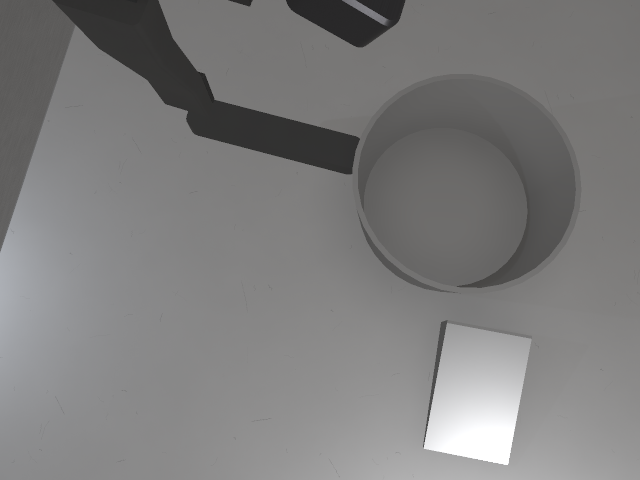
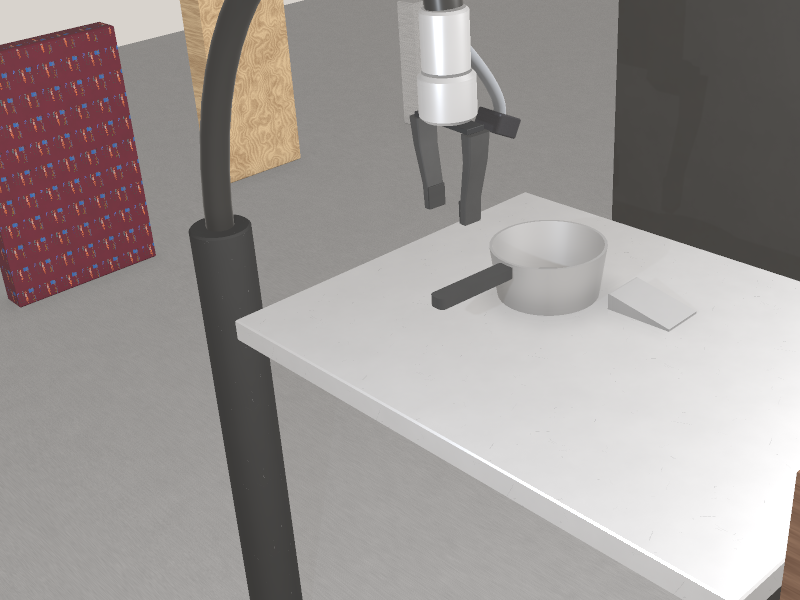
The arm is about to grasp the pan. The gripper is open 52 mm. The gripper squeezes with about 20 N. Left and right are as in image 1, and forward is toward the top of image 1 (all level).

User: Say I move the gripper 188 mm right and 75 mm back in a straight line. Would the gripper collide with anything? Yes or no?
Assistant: No
